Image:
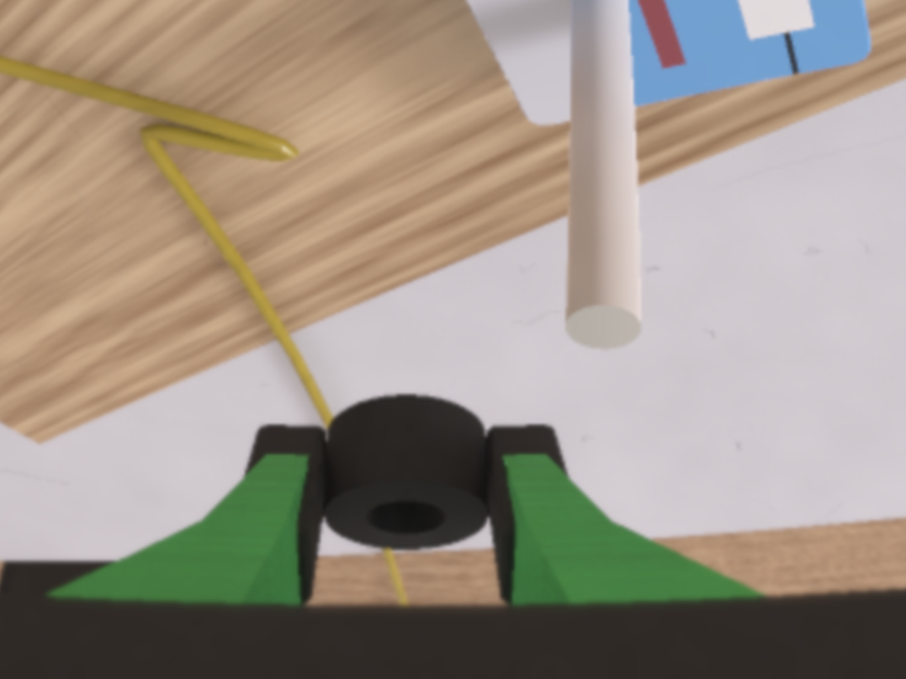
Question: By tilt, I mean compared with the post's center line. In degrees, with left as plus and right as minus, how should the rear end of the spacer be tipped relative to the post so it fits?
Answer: +6°
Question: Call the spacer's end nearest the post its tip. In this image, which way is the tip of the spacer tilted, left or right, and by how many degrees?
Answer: Left, 6 degrees
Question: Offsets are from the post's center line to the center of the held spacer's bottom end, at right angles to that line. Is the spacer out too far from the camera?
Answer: Yes
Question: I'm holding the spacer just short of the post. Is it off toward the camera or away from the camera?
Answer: It's off away from the camera.
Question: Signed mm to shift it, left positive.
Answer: -21 mm
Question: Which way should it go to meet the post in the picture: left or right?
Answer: Right
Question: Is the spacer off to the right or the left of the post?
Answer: It's off to the left.
